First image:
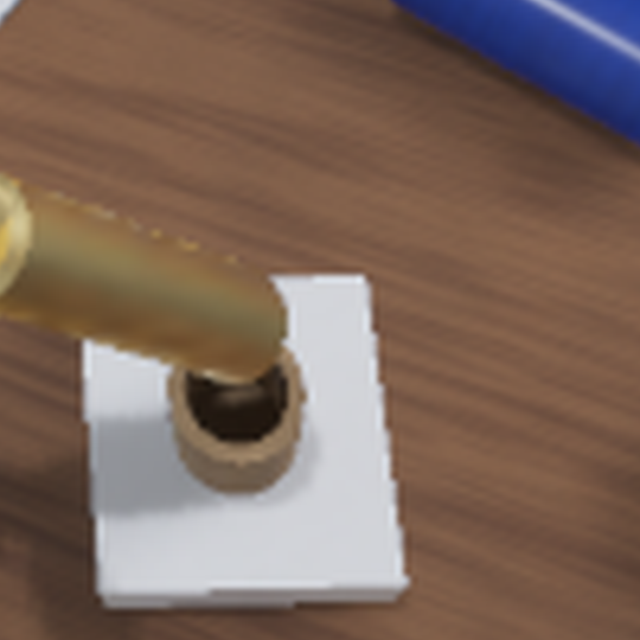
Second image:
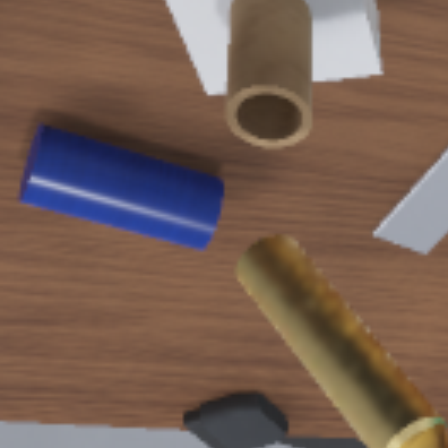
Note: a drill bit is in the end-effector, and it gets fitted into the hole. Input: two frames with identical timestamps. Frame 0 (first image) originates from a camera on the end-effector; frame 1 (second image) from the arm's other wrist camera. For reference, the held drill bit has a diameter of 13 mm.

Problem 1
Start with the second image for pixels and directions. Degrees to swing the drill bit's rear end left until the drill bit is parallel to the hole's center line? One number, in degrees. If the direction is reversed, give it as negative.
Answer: +28
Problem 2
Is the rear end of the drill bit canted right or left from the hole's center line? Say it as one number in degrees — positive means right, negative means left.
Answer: +28
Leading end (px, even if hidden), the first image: [242, 324]
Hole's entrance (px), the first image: [236, 390]
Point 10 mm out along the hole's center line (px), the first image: [236, 376]
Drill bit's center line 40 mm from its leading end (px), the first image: [48, 260]
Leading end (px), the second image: [265, 257]
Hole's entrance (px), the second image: [269, 117]
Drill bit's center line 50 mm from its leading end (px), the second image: [404, 432]
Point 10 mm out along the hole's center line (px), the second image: [269, 151]
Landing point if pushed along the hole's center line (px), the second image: [267, 121]
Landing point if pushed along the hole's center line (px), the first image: [240, 382]
